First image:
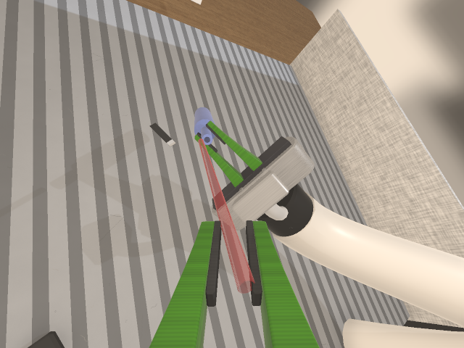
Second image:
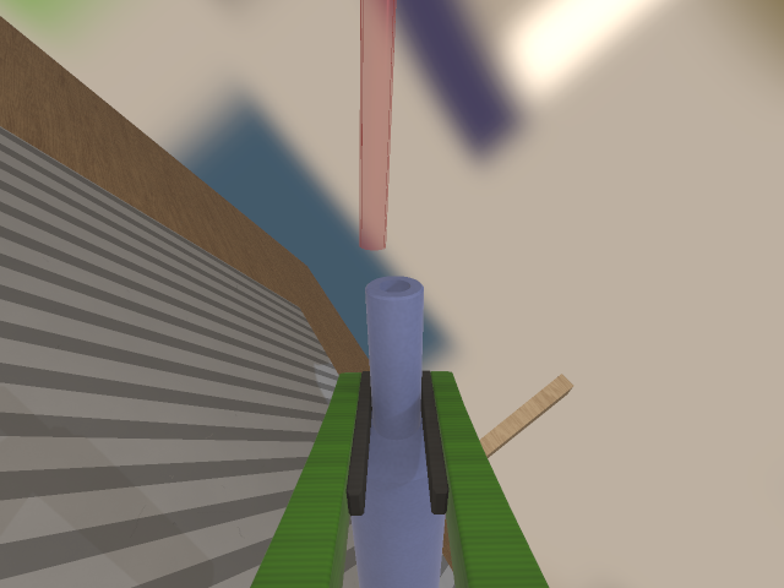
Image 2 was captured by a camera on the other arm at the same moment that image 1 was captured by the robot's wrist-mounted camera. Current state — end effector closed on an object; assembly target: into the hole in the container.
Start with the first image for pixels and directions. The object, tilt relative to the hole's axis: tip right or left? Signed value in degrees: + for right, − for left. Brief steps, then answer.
Tip at (200, 141)
50 mm back along its center line: (206, 160)
If it were straight, that would be at (202, 163)
The difference has a component of 4.7 px right
At about 1.55 px/mm, that's 4.7 / 1.55 = 3.0 mm
Its rear end leans asin(3.0 / 50) = 3° that way, so its tip points left
Answer: -3
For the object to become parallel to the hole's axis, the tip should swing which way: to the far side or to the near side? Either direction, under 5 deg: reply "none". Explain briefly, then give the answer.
If it were straight, the object would be seen about 17° from end-on
It's seen about 15° from end-on
Its rear end leans 17 - 15 = 2° to the near side, so its tip points to the far side
Answer: none
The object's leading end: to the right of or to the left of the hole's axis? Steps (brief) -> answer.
Tip at (200, 141), hole at (207, 139)
Gap along the axis ≈ 5.7 mm
Pushed straight in, it lands at (200, 139)
Its miss has a component of 6.3 px left
Scale that way ≈ 1.12 px/mm
Offset = 6.3 / 1.12 = 5.6 mm
Answer: Left
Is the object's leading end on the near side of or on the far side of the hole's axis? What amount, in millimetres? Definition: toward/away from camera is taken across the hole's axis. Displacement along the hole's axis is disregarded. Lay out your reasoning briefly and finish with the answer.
The first image: tip at (200, 141), hole at (207, 139)
The second image: tip at (372, 246), hole at (394, 285)
Let g be the gap along the axis, d the offset away from the first image's camera, and s the offset to the right in the first image
s ≈ -5.7 mm
In the first image it looks 0.3 mm out along the axis: 0.28 g + 0.96 d + 0.05 s = 0.3
In the second image it looks 6.9 mm out along the axis: 0.92 g - 0.3 d - 0.25 s = 6.9
Solving: g = 5.6 mm, d = -1.0 mm
Answer: Near side, 1.0 mm
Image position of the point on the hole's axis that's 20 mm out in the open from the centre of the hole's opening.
(208, 146)
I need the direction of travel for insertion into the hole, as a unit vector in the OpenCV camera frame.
[-0.17, -0.47, 0.87]
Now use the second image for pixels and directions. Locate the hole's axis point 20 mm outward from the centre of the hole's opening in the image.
(392, 156)
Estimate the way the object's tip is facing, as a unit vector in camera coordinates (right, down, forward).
[-0.06, 0.89, 0.46]
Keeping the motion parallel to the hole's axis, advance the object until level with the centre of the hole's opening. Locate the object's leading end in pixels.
(374, 276)
